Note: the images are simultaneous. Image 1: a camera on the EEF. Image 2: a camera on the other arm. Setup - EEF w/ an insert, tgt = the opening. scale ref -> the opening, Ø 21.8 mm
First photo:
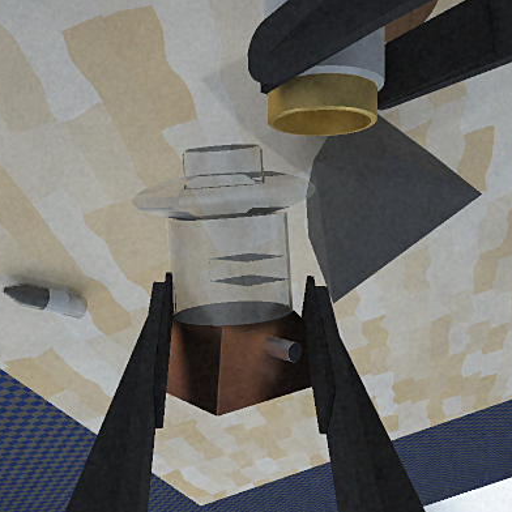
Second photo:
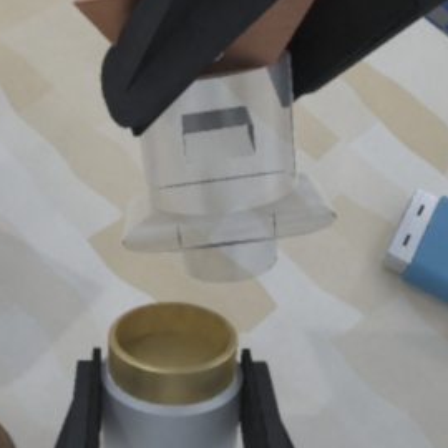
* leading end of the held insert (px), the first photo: (221, 148)
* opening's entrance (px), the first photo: (321, 123)
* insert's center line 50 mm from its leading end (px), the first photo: (235, 347)
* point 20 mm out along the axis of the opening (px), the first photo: (320, 210)
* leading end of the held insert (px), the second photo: (230, 263)
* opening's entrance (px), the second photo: (172, 333)
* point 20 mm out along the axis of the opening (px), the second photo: (176, 237)
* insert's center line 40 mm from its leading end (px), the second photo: (208, 69)
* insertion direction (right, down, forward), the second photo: [-0.01, 0.87, 0.49]
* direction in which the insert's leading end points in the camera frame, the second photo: [0.15, 0.90, 0.42]
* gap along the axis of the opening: 3.5 mm
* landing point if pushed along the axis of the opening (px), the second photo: (229, 278)
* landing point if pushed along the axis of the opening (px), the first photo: (221, 134)

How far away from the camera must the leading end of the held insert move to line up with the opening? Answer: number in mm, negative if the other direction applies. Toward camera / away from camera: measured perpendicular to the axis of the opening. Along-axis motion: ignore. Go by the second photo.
-23.0

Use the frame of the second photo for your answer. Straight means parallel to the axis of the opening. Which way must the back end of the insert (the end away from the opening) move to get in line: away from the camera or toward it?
Toward it

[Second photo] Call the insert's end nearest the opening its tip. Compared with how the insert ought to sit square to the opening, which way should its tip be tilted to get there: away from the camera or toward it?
Away from the camera

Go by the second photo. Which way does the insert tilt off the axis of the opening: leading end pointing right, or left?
right

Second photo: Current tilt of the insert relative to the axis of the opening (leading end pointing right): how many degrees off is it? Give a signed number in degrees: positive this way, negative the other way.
9.5

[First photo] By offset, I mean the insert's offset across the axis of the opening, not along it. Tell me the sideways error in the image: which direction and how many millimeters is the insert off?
Left, 23.4 mm

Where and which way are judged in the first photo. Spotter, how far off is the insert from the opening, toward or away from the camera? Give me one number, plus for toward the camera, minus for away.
-9.5 mm

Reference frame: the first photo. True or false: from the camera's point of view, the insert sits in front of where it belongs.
False
